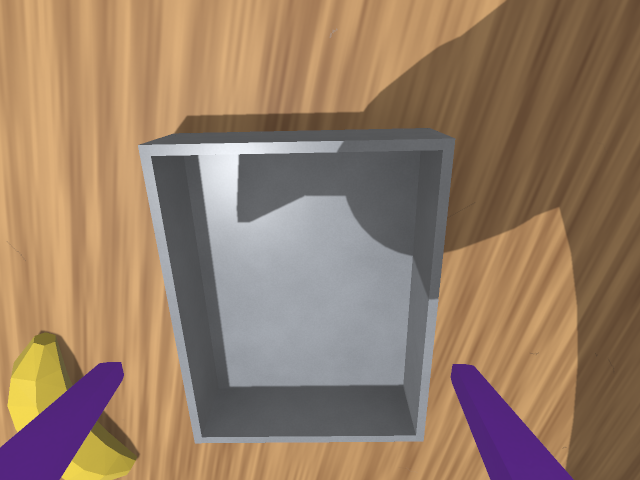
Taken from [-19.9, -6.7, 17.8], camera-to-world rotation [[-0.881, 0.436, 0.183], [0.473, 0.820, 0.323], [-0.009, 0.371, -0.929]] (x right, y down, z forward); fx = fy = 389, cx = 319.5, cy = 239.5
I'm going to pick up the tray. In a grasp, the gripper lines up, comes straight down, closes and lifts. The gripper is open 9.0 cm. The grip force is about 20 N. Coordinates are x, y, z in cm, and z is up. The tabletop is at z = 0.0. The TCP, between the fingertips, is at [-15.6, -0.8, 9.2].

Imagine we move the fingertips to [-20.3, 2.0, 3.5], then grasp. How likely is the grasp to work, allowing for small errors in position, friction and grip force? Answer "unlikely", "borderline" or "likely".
borderline
